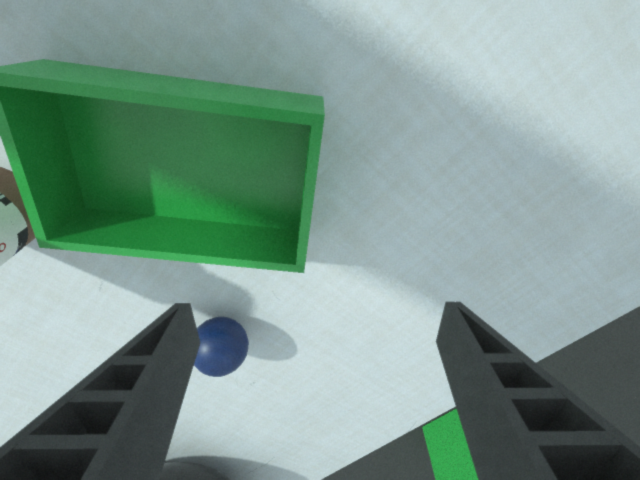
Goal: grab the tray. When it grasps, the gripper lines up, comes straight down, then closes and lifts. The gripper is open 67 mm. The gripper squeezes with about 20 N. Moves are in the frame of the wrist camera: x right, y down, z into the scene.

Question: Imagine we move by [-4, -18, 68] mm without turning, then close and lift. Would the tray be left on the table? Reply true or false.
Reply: true

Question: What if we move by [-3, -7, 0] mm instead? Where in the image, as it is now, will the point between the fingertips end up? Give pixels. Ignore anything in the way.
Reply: [306, 297]

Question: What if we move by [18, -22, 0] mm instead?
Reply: [383, 244]

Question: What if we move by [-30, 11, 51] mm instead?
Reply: [245, 321]

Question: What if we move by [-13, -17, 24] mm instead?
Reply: [281, 258]

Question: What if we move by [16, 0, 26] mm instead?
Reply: [363, 305]

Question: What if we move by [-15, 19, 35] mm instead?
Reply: [278, 351]

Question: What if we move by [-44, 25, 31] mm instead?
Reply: [196, 372]

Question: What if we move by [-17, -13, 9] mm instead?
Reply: [262, 271]
